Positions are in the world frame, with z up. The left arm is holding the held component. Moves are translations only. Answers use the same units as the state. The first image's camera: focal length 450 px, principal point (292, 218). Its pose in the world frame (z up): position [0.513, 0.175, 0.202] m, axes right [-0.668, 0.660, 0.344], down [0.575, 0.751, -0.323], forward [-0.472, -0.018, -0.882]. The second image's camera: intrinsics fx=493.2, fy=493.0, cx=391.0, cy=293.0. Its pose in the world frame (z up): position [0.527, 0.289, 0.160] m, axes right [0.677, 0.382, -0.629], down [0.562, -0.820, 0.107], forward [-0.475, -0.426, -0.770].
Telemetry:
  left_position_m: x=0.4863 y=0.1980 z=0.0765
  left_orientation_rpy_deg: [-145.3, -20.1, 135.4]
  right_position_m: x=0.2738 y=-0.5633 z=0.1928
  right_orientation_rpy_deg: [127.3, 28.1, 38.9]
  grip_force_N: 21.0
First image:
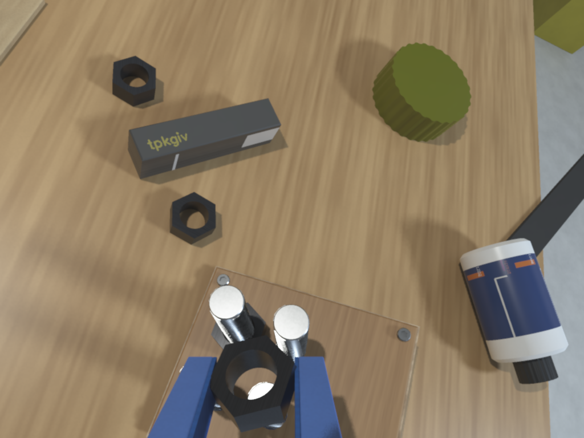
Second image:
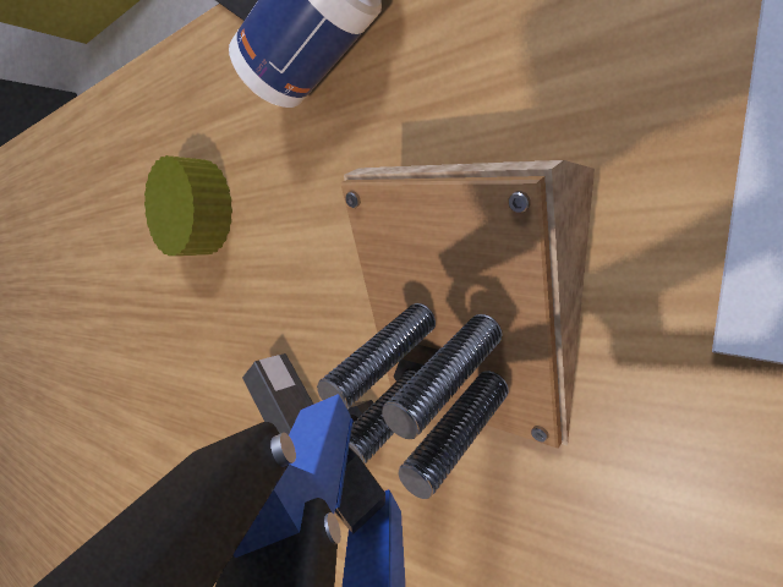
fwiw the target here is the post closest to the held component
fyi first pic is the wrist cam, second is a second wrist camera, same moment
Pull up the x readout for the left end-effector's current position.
0.4863
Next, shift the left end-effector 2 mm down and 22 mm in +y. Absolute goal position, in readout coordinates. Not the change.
x=0.4863 y=0.2200 z=0.0745
